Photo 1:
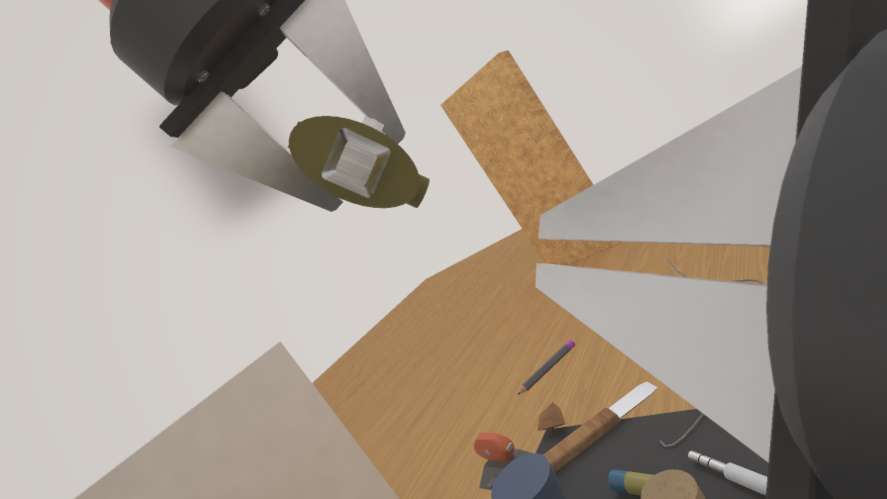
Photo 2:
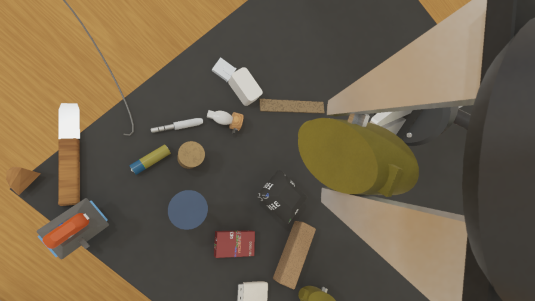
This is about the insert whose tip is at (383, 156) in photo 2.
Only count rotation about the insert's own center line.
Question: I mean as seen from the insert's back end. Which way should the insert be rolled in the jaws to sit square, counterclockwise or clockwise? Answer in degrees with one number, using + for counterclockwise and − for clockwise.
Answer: 20
